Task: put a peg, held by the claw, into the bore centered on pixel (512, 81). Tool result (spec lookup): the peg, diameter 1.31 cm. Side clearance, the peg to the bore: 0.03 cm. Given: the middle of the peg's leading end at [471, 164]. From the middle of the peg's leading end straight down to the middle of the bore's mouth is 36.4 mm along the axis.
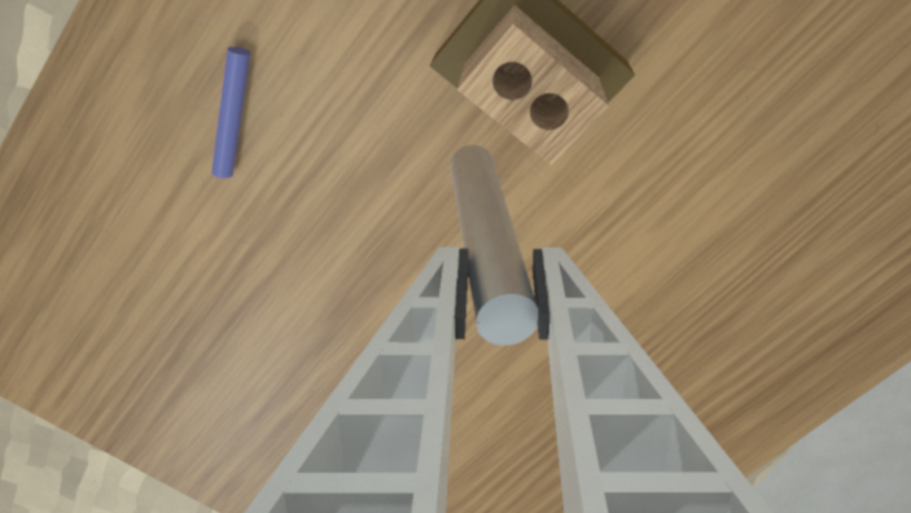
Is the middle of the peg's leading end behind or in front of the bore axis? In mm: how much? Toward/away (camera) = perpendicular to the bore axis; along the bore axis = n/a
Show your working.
Tip at [471, 164], bore at [512, 81]
Gap along the axis ≈ 36.4 mm
Pushed straight in, it lands at [479, 122]
Its miss has a component of 44.9 px away from the viewer
Scale that way ≈ 2.73 px/mm
Offset = 44.9 / 2.73 = 16.4 mm
Answer: 16.4 mm behind
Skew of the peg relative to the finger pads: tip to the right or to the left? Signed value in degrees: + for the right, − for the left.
-7
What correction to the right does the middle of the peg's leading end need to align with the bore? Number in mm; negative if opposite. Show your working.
Tip at [471, 164], bore at [512, 81]
Gap along the axis ≈ 36.4 mm
Pushed straight in, it lands at [479, 122]
Its miss has a component of 28.0 px to the left
Scale that way ≈ 2.87 px/mm
Offset = 28.0 / 2.87 = 9.8 mm
Answer: +9.8
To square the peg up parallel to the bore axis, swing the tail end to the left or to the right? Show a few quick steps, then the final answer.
Tip at [471, 164]
50 mm back along its center line: [492, 255]
If it were straight, that would be at [456, 251]
The difference has a component of 36.3 px to the right
At about 4.23 px/mm, that's 36.3 / 4.23 = 8.6 mm
Its tail end leans asin(8.6 / 50) = 10° that way, so its tip points to the left
Answer: left
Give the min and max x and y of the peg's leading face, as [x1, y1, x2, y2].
[450, 144, 493, 183]
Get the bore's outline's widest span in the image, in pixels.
40
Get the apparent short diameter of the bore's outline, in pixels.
38
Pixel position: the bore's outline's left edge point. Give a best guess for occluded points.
[492, 78]
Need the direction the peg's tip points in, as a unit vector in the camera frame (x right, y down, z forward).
[-0.14, -0.43, 0.89]
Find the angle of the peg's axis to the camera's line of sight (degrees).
26
